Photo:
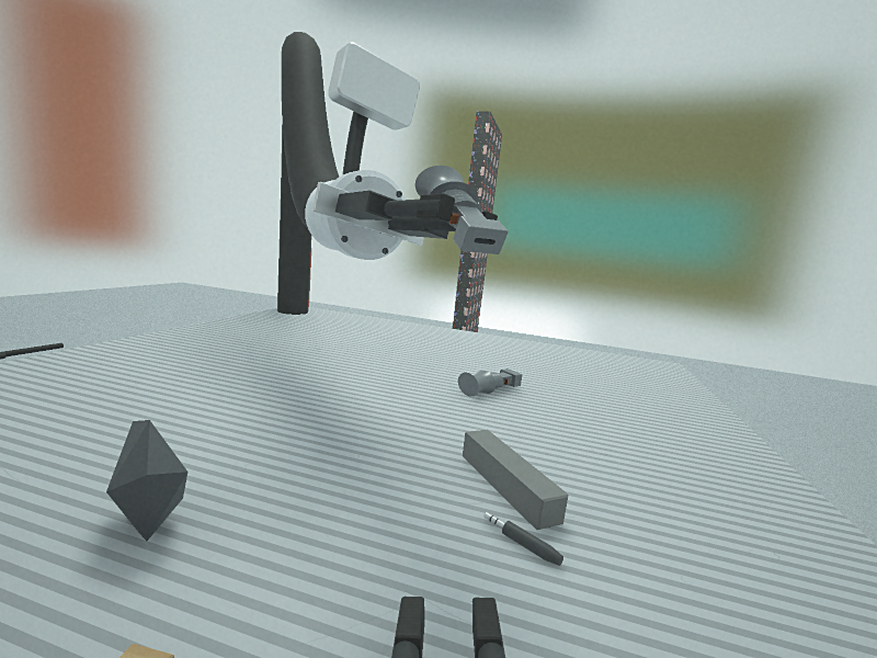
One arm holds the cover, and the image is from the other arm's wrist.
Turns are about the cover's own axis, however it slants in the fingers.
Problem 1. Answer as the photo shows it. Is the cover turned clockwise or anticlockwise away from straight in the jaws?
anticlockwise
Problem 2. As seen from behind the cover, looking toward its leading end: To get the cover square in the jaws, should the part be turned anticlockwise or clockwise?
anticlockwise
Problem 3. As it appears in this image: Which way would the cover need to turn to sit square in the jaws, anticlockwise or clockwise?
clockwise
